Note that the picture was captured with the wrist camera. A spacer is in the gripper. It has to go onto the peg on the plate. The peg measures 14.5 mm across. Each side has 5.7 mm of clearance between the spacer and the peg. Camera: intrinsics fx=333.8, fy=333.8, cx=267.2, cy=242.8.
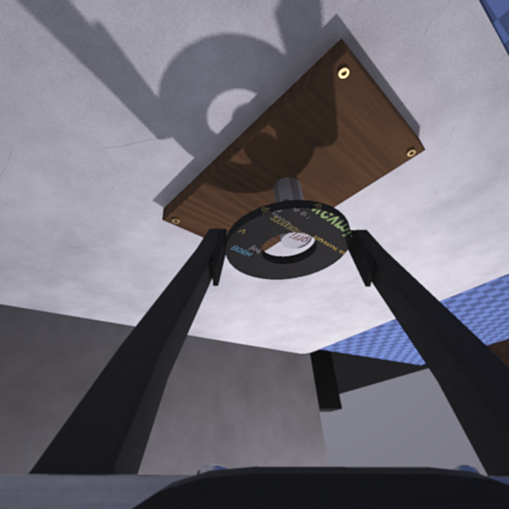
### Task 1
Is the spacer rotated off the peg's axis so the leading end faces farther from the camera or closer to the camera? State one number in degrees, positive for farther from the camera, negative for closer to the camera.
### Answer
0

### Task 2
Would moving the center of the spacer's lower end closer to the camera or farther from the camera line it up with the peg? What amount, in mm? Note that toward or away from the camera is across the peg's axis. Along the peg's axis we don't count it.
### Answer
Farther, 0.7 mm
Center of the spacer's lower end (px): (287, 241)
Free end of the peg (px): (296, 240)
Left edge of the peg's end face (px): (281, 242)
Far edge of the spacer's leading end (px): (293, 270)
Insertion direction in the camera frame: [-0.10, -0.82, 0.56]
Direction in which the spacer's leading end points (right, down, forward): [-0.10, -0.82, 0.56]

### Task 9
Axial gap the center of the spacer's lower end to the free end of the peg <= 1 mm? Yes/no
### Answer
Yes
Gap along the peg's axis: 0.2 mm
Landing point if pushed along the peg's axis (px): (287, 240)
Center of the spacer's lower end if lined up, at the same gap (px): (296, 240)
